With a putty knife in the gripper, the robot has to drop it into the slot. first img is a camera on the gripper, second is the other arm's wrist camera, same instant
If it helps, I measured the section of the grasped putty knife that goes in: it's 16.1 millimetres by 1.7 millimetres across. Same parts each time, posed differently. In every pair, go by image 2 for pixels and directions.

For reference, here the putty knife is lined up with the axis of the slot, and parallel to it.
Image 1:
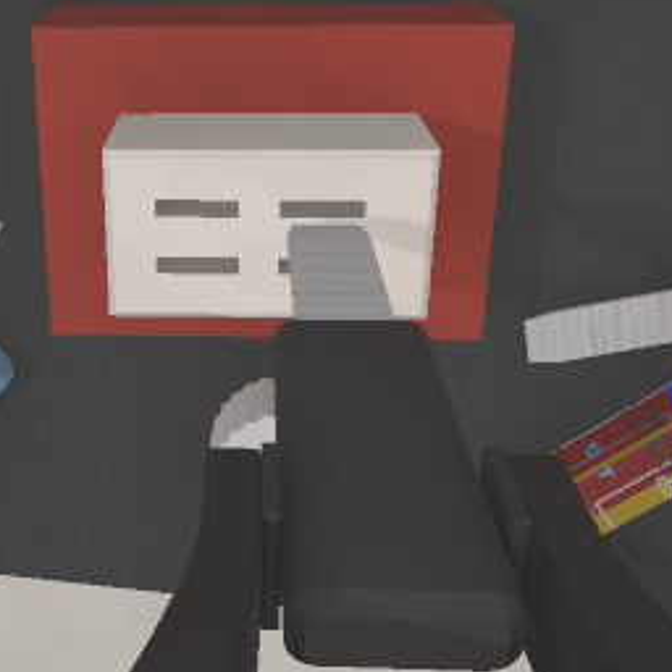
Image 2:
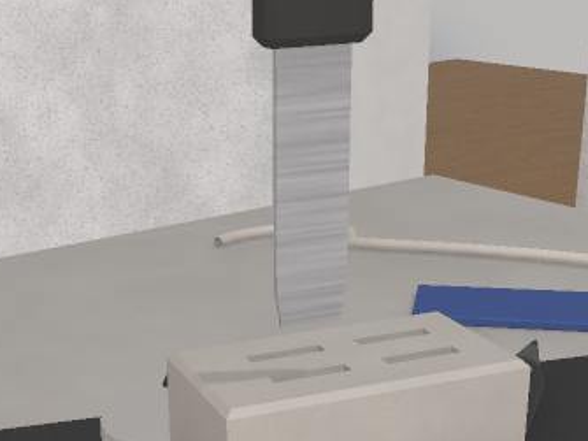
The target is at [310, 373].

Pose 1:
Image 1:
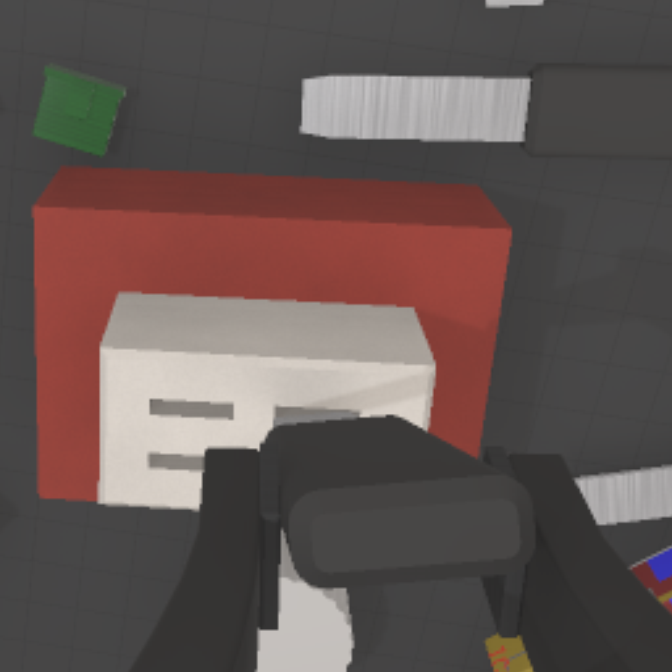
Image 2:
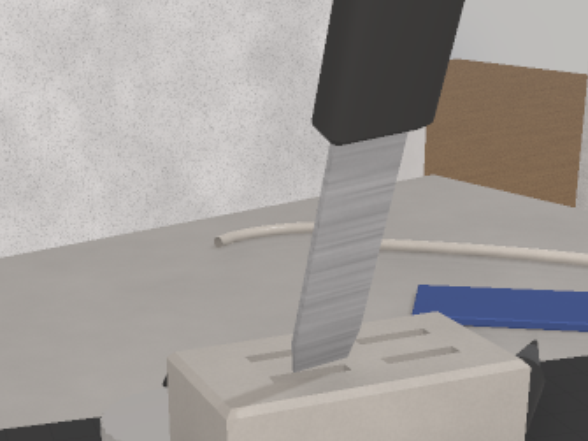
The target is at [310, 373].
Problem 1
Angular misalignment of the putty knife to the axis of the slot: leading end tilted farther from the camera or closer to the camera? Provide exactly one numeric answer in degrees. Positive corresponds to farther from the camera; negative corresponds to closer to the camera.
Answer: +20
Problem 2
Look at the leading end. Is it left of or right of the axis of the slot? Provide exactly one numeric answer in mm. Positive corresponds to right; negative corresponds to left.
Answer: +2
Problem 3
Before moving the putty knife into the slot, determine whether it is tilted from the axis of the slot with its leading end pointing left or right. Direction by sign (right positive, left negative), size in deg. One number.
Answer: -9
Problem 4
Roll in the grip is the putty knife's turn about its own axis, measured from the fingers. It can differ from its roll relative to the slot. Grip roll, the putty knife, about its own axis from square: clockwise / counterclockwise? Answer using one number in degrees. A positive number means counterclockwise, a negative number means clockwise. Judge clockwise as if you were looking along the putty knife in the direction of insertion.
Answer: +6
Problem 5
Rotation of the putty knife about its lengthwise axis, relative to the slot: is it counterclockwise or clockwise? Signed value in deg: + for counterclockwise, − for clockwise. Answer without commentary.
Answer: +8
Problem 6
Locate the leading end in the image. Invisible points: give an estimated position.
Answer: [320, 363]
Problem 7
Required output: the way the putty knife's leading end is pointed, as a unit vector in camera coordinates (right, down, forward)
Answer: [-0.09, 0.73, 0.68]
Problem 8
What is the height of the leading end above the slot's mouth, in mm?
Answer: 2 mm

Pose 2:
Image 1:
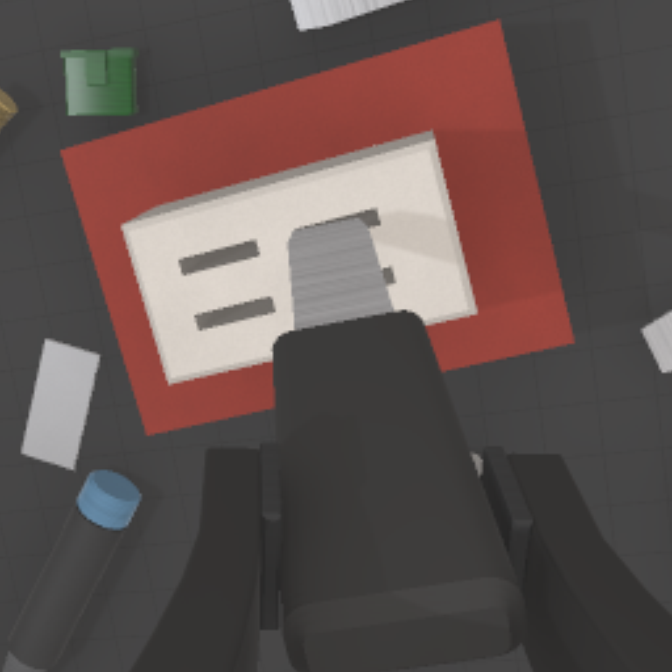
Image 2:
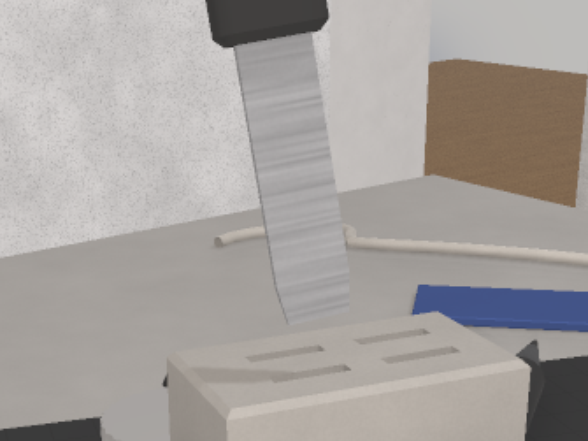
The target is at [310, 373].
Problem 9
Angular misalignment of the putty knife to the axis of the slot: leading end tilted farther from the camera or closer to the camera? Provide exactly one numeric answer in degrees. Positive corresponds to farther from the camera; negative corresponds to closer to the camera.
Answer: -9
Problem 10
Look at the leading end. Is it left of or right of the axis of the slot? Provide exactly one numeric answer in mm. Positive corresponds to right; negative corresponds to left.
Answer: +2
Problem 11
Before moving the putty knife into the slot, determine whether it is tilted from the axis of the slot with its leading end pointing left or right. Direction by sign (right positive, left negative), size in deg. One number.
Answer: +10
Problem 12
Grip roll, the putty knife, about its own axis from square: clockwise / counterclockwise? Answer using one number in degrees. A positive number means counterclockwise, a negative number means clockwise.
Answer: +12
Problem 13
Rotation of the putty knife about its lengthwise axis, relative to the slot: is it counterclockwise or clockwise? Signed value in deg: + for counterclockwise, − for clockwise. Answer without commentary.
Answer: -5
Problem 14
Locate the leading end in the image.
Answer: [318, 318]
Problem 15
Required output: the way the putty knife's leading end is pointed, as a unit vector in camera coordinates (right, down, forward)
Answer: [0.18, 0.96, 0.21]
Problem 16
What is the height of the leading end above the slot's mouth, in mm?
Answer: 13 mm

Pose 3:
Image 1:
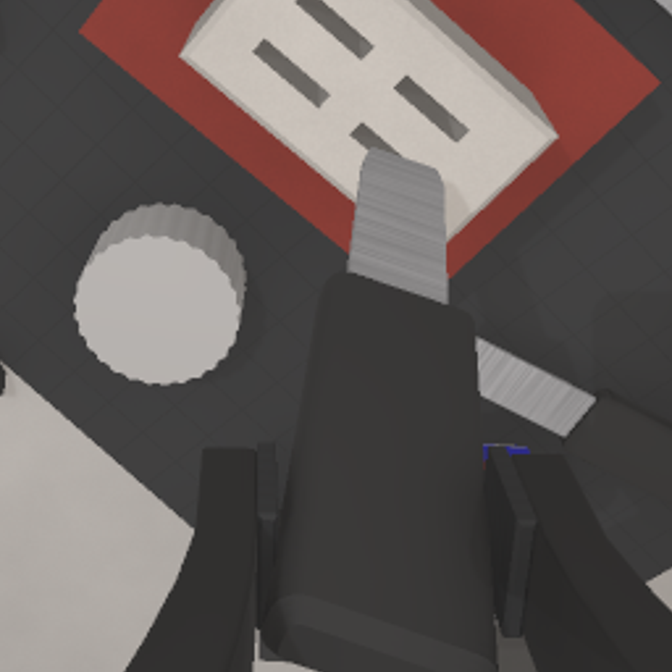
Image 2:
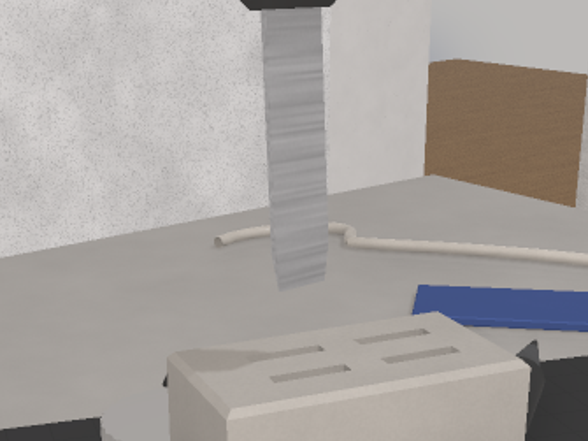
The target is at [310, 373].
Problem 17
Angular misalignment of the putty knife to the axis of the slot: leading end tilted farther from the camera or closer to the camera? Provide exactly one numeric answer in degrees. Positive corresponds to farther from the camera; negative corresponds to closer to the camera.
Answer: -6
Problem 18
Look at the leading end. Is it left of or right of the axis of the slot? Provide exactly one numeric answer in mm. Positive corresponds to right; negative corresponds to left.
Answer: -2
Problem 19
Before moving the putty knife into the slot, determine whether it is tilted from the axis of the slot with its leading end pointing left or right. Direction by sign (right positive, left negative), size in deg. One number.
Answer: +2
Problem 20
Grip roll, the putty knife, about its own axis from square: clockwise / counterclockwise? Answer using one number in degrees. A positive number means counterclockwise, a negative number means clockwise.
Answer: -17
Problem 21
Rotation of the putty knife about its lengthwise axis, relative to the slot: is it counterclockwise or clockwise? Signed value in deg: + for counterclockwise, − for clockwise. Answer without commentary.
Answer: +22
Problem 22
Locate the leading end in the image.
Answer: [301, 285]
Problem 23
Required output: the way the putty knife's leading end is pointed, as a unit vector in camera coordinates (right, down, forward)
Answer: [0.06, 0.96, 0.28]
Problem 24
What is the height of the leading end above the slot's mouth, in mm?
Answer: 17 mm
